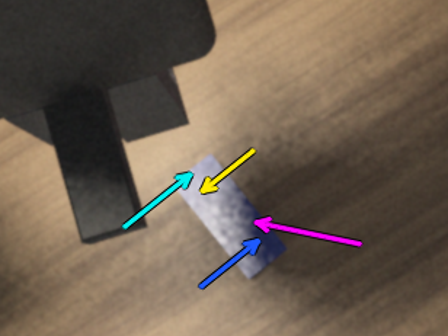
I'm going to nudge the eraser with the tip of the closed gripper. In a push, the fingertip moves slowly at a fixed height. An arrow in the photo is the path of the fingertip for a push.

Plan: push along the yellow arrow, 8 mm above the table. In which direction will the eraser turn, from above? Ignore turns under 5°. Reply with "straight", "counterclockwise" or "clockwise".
counterclockwise

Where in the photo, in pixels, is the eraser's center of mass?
(230, 217)

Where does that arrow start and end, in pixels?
From (253, 150) to (202, 190)
